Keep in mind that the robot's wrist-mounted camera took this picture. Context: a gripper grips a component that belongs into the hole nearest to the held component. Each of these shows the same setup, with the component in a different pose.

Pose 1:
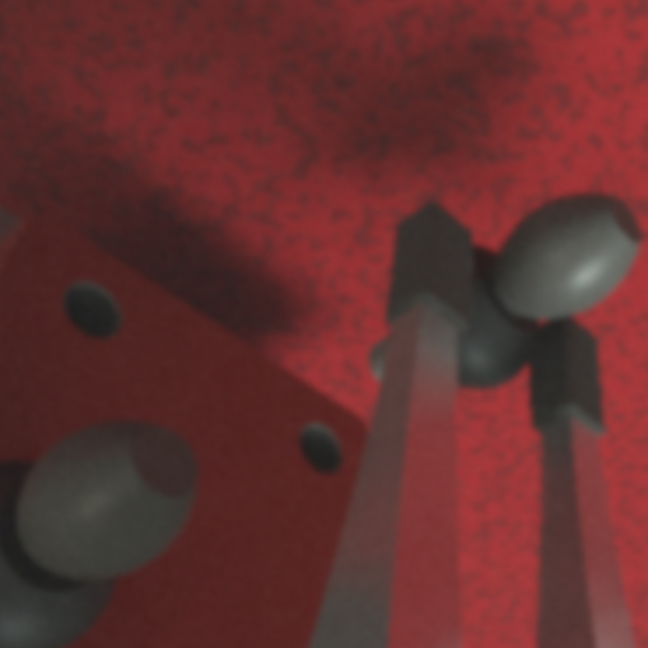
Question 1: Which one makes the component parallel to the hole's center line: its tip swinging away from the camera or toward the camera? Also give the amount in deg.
0 deg
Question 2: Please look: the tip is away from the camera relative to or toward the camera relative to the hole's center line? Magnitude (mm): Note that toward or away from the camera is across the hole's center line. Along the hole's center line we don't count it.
Toward, 4.6 mm
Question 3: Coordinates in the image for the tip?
(386, 367)
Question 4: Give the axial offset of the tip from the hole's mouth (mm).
23.6 mm

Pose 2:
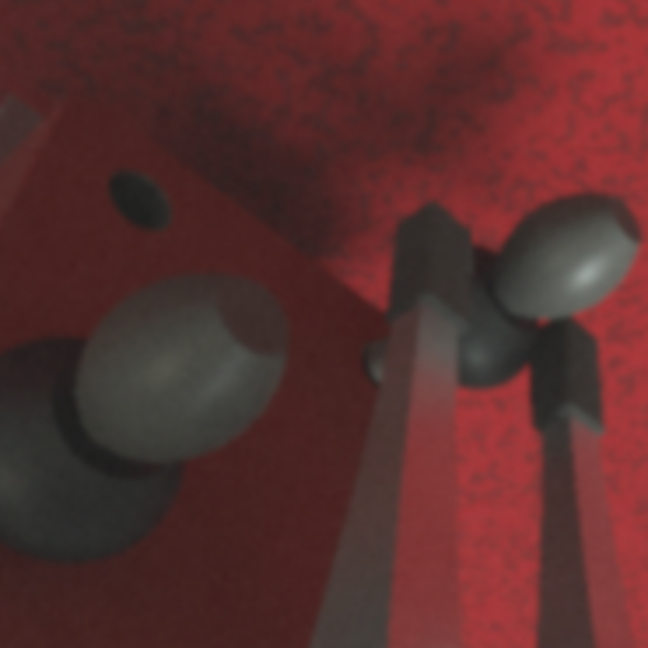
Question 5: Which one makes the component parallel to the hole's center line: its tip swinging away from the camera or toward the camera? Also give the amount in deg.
0 deg
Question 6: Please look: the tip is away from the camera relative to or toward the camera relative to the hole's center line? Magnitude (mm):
0.0 mm
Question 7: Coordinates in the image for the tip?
(386, 367)
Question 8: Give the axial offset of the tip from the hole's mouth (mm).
0.5 mm

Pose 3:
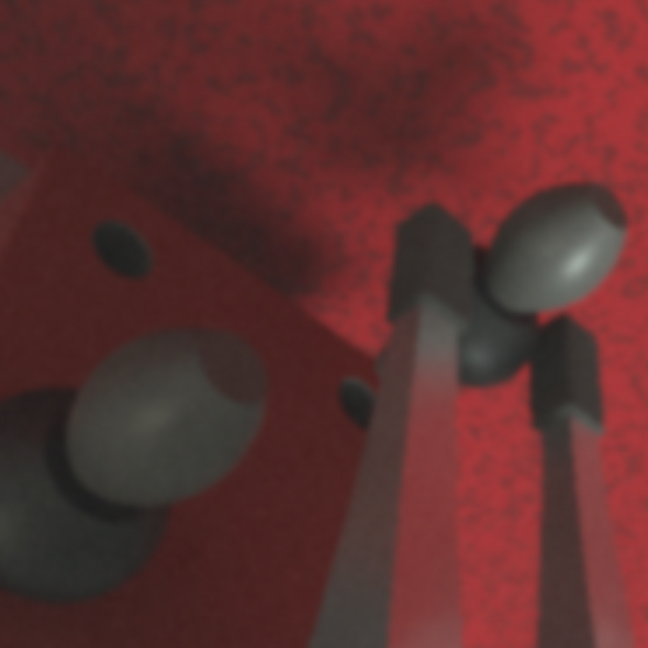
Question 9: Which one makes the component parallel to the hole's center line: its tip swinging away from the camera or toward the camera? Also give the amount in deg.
Toward, 6 deg
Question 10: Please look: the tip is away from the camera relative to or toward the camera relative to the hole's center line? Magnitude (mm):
Toward, 0.7 mm
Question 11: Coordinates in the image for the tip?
(395, 371)
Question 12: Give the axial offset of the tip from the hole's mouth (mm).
9.5 mm

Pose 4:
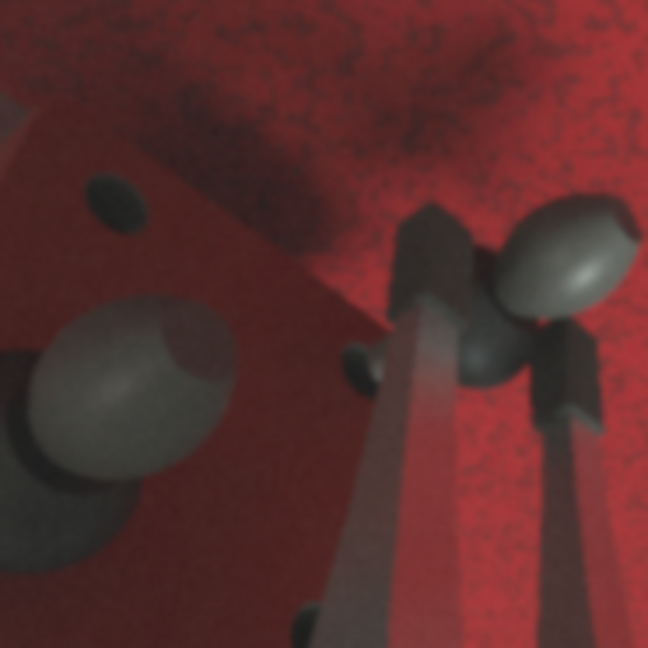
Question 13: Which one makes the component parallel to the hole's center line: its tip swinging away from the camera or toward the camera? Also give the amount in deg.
Away, 2 deg
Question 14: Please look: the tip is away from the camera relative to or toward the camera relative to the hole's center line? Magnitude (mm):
Away, 0.8 mm
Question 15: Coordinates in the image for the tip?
(386, 367)
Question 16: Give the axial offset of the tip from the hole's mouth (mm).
3.5 mm

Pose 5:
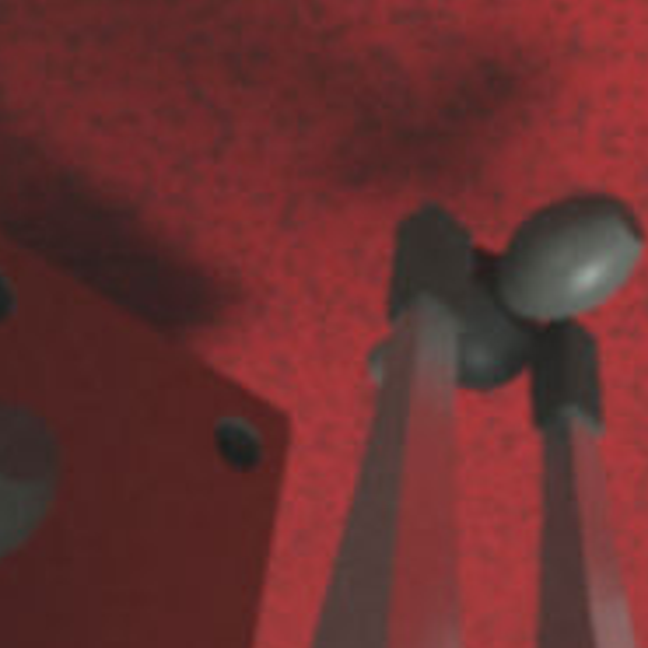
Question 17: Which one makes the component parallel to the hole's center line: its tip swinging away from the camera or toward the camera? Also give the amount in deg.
Away, 1 deg
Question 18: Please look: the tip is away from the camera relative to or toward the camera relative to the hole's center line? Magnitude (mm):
Away, 6.1 mm
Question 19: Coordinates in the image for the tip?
(384, 369)
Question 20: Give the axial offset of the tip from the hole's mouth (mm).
27.4 mm

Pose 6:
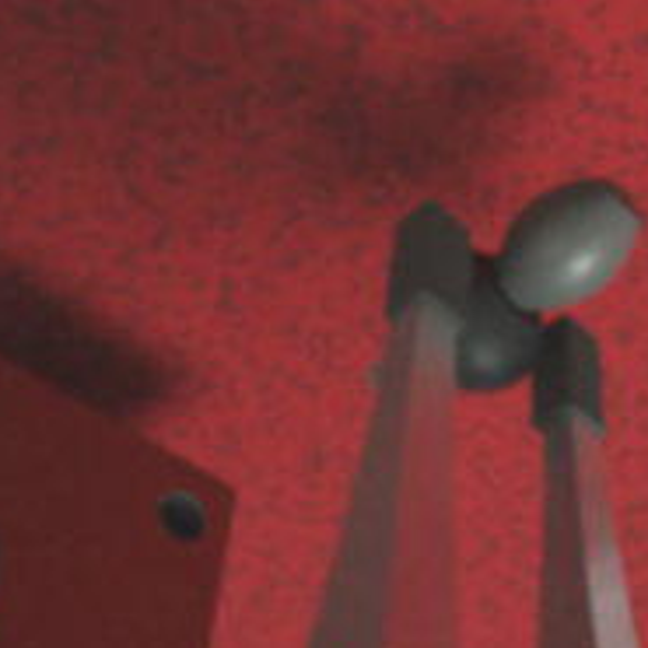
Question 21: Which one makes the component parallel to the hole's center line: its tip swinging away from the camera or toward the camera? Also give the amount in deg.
Away, 6 deg
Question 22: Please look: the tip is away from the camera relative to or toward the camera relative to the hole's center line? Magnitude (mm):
Away, 0.2 mm
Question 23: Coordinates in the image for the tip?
(388, 388)
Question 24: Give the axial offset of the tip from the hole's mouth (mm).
48.9 mm

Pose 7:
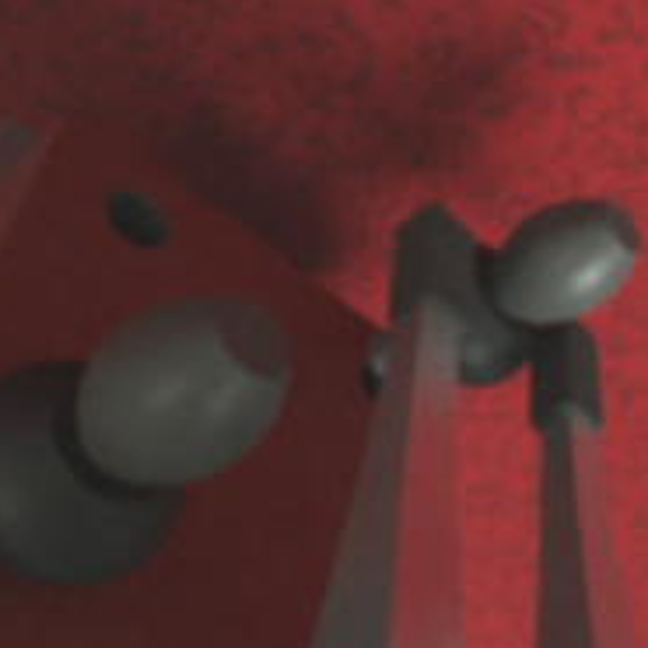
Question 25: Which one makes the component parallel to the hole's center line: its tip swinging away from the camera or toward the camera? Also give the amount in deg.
Toward, 5 deg
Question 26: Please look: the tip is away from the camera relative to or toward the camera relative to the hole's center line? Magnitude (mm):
Away, 2.5 mm
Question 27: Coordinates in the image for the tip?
(387, 358)
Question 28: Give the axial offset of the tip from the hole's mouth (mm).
1.8 mm

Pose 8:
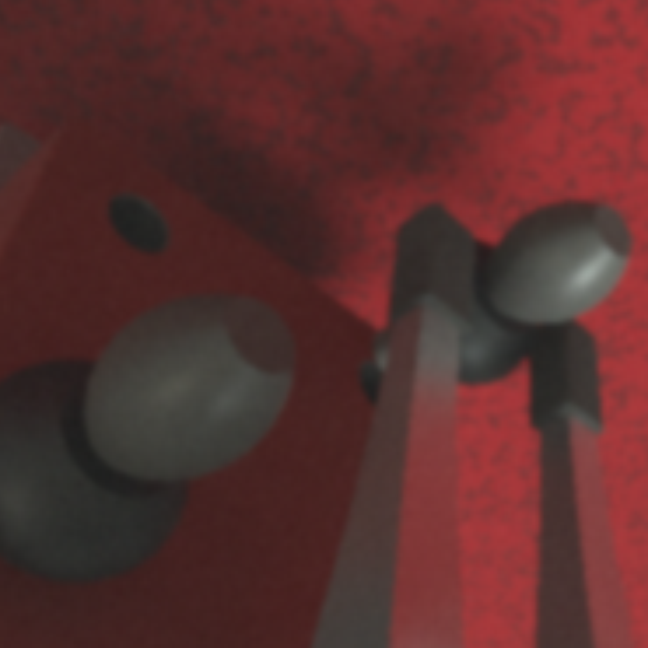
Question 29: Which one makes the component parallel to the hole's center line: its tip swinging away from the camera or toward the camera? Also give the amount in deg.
Toward, 11 deg
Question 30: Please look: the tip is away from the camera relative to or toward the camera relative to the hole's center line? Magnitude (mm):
Away, 3.4 mm
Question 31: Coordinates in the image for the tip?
(393, 351)
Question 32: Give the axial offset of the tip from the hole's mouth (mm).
3.3 mm
